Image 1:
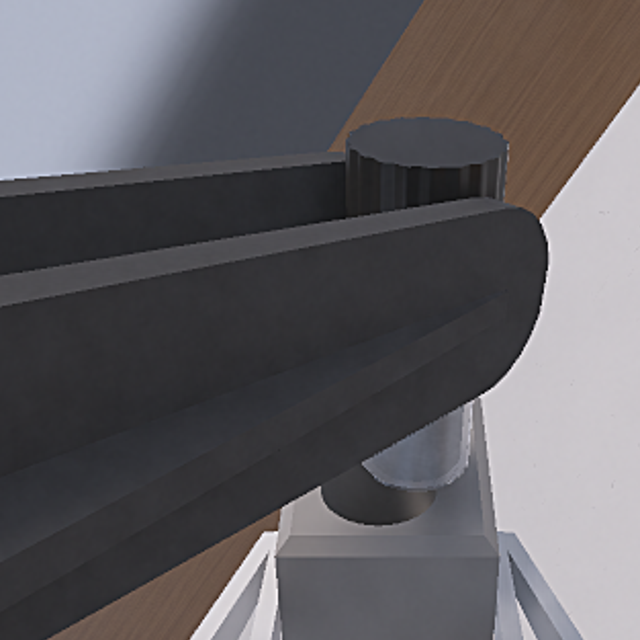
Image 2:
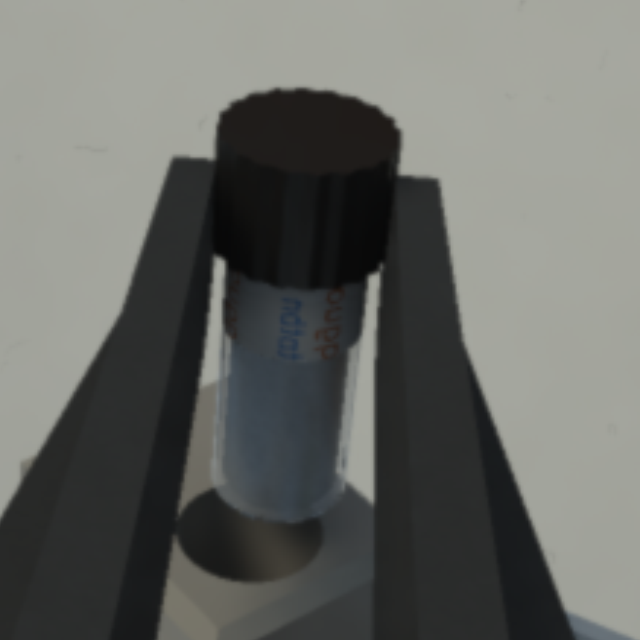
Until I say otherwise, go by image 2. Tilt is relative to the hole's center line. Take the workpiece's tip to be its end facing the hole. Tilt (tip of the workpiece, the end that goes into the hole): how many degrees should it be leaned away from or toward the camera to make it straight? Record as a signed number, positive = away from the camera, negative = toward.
2°
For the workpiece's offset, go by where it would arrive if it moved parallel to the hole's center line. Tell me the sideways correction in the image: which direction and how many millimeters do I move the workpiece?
Left, 2.5 mm
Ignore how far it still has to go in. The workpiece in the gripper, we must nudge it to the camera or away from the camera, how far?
To the camera, 4.1 mm.
